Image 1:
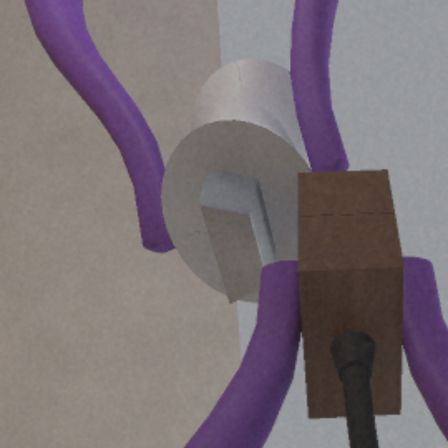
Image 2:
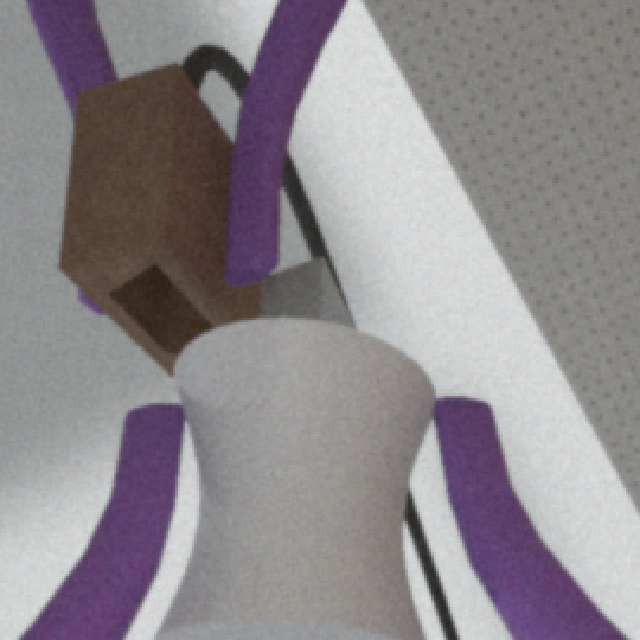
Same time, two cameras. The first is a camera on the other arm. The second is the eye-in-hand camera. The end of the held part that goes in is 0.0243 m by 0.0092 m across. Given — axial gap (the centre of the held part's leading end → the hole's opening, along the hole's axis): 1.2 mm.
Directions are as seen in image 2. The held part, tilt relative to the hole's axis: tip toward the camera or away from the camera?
toward
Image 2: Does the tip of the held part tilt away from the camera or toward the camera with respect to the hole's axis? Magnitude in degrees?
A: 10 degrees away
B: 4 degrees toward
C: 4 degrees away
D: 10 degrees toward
B
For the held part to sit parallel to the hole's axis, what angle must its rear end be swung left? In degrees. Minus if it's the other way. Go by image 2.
-2
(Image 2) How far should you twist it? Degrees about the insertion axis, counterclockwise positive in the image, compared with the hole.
+8
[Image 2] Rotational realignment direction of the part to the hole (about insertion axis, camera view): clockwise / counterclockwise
counterclockwise
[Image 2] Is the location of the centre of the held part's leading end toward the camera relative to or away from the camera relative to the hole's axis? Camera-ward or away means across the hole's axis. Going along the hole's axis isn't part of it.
toward
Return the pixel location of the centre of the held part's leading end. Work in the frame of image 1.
(237, 253)
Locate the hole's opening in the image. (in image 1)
(345, 242)
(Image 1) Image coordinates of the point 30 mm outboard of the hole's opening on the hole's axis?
(339, 168)
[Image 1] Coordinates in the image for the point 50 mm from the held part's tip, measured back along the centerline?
(263, 146)
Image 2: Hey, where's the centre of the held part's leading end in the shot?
(311, 302)
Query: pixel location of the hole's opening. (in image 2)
(168, 318)
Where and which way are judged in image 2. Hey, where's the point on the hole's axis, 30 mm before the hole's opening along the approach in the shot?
(156, 511)
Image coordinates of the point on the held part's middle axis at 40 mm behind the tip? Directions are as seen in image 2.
(299, 583)
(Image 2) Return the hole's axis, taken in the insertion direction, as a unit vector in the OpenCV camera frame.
[-0.01, -0.90, 0.44]
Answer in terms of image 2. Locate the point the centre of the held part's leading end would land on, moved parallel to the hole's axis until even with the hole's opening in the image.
(311, 295)
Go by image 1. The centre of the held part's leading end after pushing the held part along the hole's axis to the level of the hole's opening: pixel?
(236, 257)
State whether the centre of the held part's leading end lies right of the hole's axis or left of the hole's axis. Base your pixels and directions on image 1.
left
